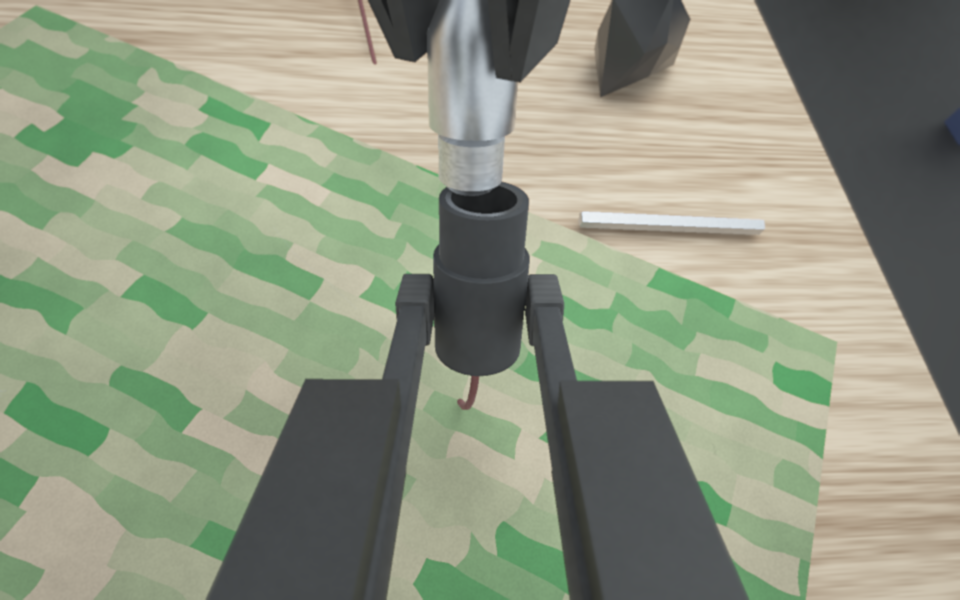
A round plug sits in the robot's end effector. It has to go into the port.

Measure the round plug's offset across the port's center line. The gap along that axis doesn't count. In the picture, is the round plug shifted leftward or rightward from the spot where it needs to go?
It's shifted leftward.
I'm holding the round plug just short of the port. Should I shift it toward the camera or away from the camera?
I should shift it toward the camera.
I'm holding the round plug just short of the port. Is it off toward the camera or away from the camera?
It's off away from the camera.
